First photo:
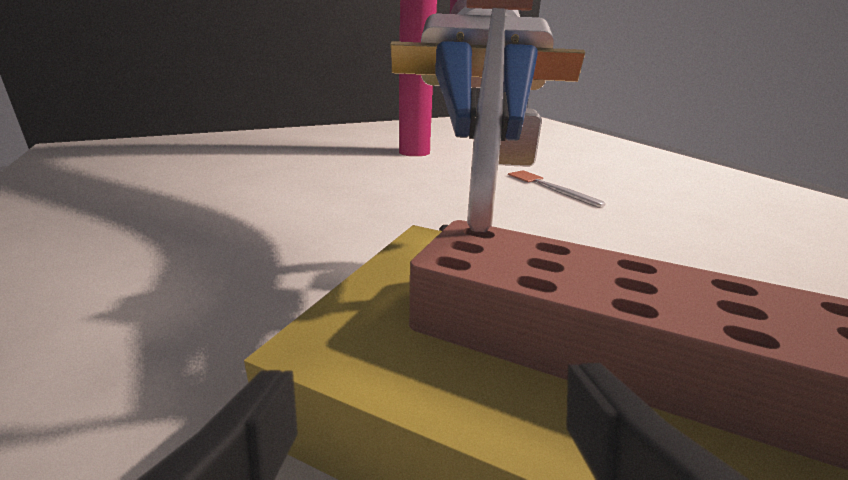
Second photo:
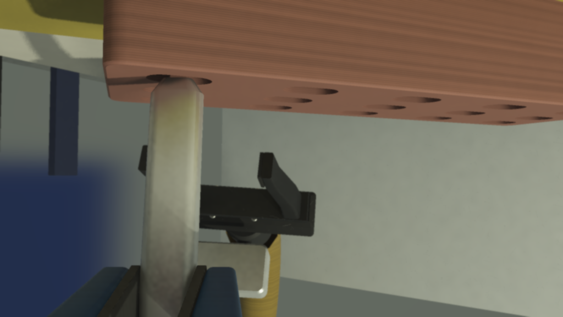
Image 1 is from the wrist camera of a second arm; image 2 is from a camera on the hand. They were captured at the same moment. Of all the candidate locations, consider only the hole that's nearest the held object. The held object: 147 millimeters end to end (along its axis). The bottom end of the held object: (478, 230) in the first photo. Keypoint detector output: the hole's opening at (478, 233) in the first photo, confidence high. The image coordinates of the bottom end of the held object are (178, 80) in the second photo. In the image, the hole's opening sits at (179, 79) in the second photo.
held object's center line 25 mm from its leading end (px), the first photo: (483, 184)
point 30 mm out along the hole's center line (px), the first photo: (483, 178)
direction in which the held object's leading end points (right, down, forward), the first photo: [-0.05, 0.96, 0.29]
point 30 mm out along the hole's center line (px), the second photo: (177, 192)
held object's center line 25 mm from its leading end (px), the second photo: (173, 174)
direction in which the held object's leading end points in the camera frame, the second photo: [0.00, -0.98, 0.18]
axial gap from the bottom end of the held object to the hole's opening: 0 mm
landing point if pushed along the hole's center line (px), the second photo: (178, 78)
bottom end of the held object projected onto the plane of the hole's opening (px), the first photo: (478, 231)
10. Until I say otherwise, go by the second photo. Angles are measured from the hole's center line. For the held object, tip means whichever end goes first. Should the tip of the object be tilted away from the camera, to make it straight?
No
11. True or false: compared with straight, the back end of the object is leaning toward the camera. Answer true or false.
true
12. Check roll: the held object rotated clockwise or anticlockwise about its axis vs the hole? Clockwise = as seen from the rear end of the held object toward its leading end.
anticlockwise
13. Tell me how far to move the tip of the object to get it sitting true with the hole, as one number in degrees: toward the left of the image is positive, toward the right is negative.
2°
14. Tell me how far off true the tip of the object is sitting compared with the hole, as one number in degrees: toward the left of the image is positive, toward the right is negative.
-2°
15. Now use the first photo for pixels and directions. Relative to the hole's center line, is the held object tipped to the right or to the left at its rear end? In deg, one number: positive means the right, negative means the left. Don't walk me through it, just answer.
0
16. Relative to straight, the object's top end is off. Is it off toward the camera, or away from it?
away
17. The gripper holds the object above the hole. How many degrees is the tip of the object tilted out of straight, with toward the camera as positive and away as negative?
+10°
